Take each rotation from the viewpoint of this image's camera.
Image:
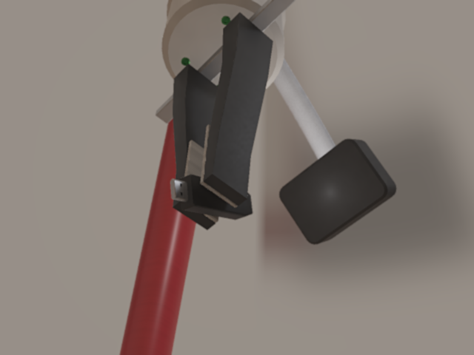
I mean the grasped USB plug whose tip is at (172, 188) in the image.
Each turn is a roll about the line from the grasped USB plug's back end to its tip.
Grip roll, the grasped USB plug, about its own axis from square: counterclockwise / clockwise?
clockwise
